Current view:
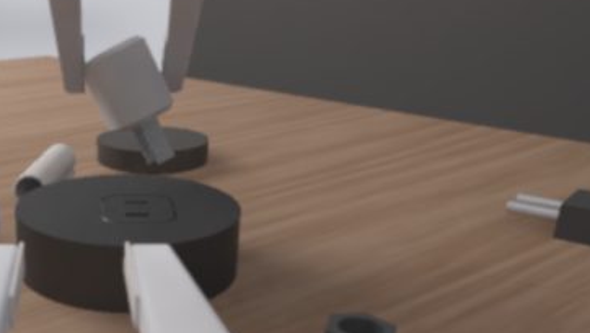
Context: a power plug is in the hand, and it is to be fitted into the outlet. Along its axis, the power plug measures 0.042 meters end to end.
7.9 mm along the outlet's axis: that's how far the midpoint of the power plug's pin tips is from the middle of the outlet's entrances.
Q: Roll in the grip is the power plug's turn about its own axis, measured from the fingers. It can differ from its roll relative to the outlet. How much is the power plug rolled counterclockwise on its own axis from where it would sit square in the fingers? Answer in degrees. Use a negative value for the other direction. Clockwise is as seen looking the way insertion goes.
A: 13
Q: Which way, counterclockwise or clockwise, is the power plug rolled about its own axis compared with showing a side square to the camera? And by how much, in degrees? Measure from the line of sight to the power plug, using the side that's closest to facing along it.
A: counterclockwise, 15 degrees
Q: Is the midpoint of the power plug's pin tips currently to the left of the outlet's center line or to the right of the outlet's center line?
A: right
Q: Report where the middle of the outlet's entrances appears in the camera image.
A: [137, 208]
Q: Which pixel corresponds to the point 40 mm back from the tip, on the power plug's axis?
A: [112, 57]
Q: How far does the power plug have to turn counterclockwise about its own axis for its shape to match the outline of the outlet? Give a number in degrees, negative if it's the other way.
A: -15
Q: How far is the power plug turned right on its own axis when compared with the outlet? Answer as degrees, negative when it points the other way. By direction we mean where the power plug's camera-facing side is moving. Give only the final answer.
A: 15
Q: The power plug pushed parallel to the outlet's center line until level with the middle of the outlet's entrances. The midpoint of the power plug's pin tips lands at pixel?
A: [160, 182]
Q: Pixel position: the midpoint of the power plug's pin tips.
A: [161, 160]
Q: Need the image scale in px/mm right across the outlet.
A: 3.1
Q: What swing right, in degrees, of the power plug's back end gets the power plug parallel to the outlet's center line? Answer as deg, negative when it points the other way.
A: 27
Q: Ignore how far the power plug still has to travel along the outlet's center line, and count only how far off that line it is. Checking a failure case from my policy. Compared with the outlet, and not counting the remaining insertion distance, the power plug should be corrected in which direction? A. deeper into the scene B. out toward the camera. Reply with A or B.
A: B
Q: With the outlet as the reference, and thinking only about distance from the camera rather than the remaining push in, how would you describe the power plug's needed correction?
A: Closer to the camera
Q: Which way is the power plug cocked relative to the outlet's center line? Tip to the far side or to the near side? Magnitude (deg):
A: near side, 7 degrees
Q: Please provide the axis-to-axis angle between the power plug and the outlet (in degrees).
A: 27 degrees
